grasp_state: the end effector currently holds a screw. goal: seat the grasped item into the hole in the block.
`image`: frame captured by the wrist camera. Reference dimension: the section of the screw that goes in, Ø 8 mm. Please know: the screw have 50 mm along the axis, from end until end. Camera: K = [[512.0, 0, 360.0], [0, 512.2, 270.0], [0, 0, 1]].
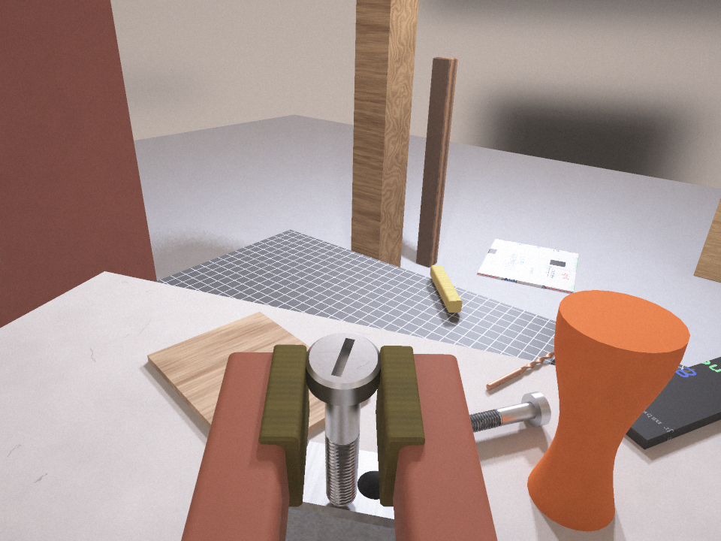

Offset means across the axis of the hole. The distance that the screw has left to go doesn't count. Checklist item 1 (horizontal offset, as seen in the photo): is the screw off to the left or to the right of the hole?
Left

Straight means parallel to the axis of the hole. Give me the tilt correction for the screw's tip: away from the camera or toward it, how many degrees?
Toward the camera, 11°

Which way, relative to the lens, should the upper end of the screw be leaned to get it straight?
Away from the lens

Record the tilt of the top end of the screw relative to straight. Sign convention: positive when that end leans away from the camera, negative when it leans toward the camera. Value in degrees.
-11°

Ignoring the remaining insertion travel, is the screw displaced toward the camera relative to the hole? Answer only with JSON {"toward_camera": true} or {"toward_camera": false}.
{"toward_camera": true}

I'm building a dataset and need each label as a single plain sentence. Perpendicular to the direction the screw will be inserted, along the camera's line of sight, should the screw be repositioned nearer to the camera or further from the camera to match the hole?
It should be repositioned further from the camera.
